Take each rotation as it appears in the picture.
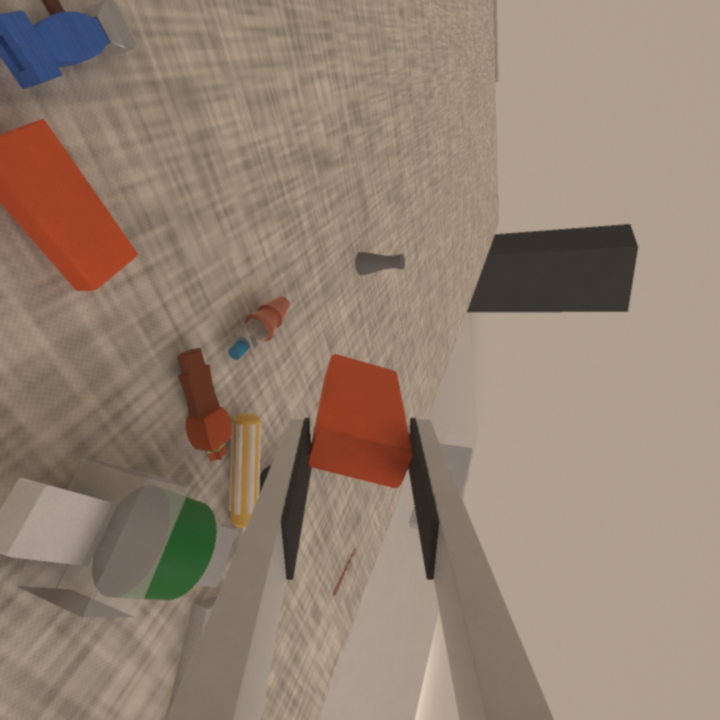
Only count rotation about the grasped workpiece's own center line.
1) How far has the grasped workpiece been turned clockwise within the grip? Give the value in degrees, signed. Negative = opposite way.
17
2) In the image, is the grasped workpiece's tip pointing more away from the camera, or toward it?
Away
